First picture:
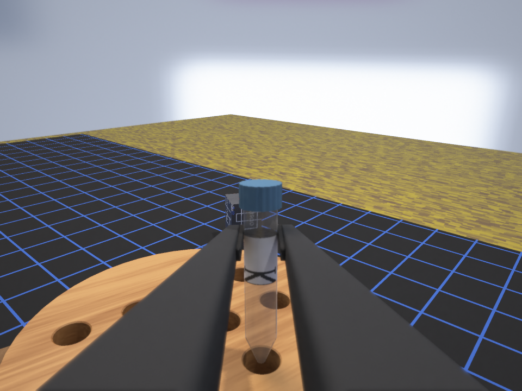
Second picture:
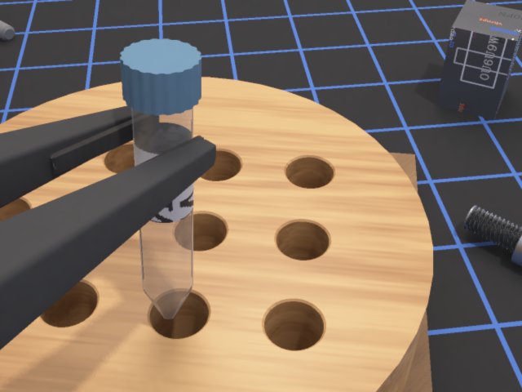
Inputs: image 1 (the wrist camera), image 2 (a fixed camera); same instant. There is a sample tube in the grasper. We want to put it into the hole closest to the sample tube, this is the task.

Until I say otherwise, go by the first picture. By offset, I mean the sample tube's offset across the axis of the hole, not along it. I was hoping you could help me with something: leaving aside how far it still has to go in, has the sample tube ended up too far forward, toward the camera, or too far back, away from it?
forward
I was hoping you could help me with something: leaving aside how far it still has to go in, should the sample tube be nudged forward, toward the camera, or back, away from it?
back
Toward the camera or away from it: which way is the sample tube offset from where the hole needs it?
Toward
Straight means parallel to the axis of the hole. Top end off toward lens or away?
away
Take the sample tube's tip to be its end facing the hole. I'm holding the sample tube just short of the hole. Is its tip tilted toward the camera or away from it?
Toward the camera.
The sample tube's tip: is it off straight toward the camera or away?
Toward, by 6.9°.
